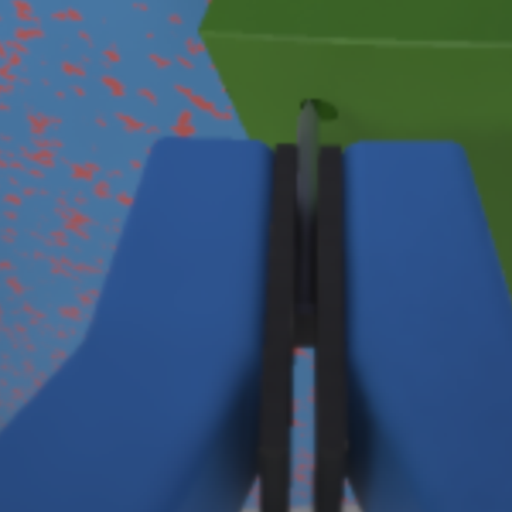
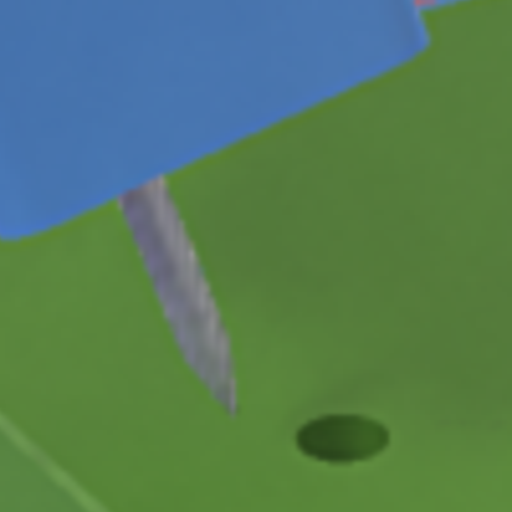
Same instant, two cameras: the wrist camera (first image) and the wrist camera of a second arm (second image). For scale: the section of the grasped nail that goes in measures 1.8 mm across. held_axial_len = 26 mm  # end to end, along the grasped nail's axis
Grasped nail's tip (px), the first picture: (309, 100)
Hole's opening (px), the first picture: (319, 110)
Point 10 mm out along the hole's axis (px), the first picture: (289, 200)
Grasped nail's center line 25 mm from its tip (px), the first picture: (305, 317)
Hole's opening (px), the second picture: (342, 438)
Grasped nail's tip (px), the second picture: (234, 415)
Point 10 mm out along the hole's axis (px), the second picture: (336, 196)
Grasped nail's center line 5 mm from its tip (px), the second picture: (183, 293)
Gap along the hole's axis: 2.0 mm
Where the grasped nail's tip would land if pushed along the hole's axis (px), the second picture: (236, 462)
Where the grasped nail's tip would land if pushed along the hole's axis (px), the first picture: (314, 82)
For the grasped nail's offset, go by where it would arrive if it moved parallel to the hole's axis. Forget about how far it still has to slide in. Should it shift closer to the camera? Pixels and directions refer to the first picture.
No
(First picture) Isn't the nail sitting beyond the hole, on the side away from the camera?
No
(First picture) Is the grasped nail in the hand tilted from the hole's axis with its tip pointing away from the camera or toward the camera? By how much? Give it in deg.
Away, 18.7 degrees
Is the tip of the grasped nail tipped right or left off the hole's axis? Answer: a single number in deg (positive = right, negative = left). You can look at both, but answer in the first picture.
-10.8
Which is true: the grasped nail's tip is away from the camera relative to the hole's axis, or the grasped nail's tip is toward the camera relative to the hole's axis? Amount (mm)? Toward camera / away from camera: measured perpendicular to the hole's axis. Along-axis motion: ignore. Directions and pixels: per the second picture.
Toward, 1.5 mm
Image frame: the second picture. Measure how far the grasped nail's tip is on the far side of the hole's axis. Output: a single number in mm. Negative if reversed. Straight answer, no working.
-1.5
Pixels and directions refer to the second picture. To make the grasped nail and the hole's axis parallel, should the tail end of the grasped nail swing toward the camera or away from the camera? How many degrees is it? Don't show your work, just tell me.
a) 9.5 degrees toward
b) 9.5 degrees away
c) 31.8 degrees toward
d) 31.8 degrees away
a
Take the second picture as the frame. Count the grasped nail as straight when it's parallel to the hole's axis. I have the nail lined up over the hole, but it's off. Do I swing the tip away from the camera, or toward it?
Away from the camera.
